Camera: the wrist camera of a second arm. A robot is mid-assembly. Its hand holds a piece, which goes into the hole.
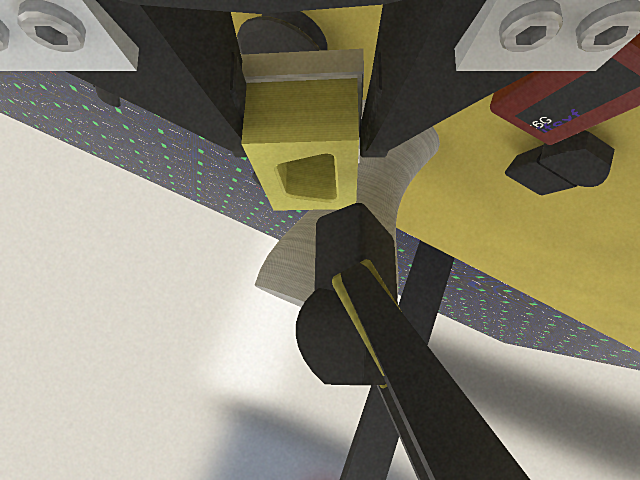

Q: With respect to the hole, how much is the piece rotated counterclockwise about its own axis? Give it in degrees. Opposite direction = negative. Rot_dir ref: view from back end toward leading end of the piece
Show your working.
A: Across its leading end, its midline runs from (330, 230) to (379, 222)
Matched to the hole, that would run from (327, 226) to (381, 225)
So it's rolled about 22° counterclockwise
Answer: 22
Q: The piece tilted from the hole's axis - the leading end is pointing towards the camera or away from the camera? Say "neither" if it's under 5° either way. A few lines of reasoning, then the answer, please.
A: If it were straight, the piece would be seen about 69° from end-on
It's seen about 68° from end-on
Its back end leans 69 - 68 = 1° towards the camera, so its leading end points away from the camera
Answer: neither
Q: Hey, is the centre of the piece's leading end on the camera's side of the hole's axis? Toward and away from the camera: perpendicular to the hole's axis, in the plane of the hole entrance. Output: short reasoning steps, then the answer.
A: Leading end at (354, 226), hole at (308, 181)
Gap along the axis ≈ 13.7 mm
Pushed straight in, it lands at (353, 176)
Its miss has a component of 5.6 px towards the camera
Scale that way ≈ 1.81 px/mm
Offset = 5.6 / 1.81 = 3.1 mm
Answer: yes
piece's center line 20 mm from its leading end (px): (355, 307)
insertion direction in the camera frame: [0.01, -0.95, 0.32]
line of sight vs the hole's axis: 63°
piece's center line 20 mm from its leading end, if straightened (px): (355, 308)
